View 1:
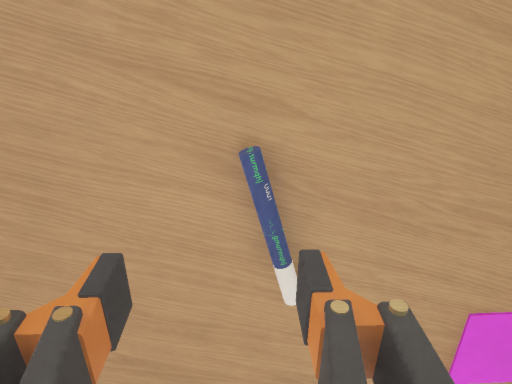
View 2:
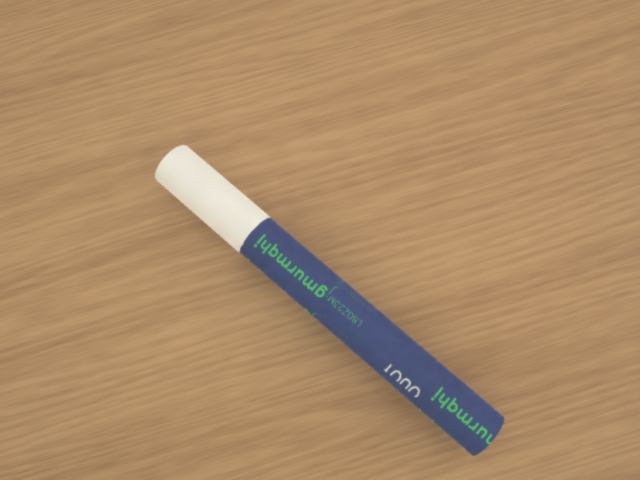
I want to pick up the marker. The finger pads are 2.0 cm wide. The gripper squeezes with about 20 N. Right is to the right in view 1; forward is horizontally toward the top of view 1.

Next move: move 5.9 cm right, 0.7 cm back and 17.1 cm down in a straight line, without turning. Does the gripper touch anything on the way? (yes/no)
yes
